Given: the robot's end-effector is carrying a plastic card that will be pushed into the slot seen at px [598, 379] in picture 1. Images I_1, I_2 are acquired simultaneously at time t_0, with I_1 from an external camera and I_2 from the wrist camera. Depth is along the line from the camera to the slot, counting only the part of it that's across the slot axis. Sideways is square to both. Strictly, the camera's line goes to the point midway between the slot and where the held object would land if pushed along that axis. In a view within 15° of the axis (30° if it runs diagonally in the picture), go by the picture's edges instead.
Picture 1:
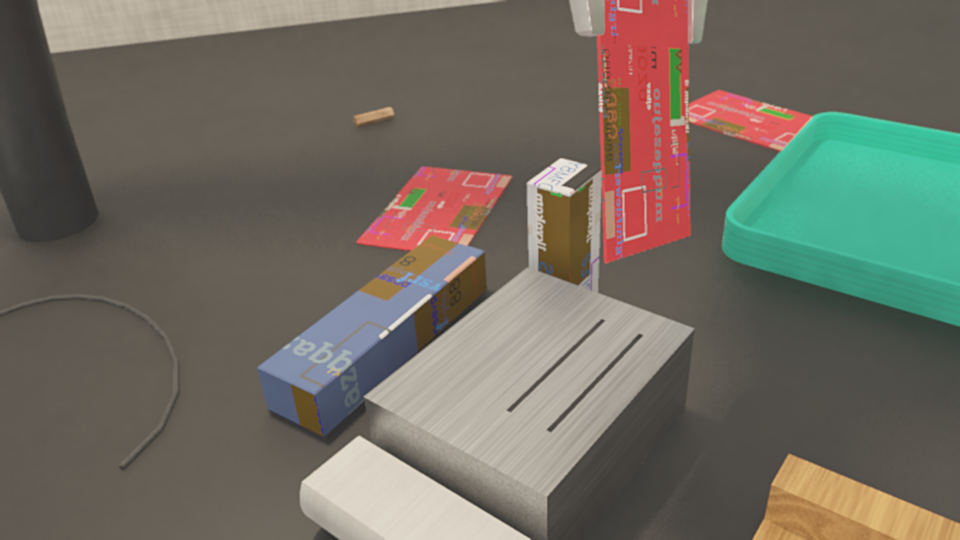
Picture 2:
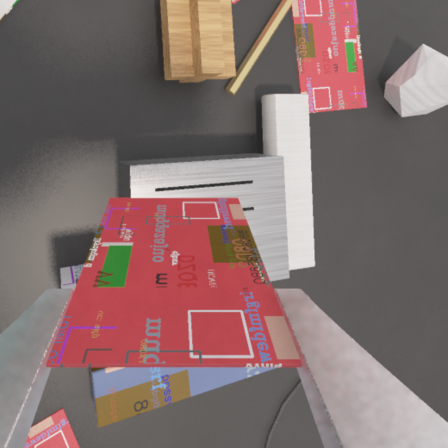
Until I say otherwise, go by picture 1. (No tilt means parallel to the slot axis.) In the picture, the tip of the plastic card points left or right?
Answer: right
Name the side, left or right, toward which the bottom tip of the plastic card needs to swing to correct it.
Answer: left
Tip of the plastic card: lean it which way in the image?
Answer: Left
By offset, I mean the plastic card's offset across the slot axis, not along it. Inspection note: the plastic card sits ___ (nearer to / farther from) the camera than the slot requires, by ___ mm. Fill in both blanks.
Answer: Farther from, 24.4 mm
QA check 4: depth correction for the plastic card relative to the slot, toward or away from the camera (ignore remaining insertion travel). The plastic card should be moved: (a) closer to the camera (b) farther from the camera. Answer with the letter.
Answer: a
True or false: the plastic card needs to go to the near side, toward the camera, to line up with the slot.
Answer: True
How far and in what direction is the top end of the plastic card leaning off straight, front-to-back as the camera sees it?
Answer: 22° away from the camera
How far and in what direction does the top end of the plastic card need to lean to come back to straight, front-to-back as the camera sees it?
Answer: 22° toward the camera
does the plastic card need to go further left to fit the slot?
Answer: yes
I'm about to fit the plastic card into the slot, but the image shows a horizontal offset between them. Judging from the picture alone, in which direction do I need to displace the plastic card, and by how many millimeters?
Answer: Left, 13.7 mm.
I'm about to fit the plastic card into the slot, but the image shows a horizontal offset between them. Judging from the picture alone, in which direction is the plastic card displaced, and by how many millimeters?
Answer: Right, 13.7 mm.
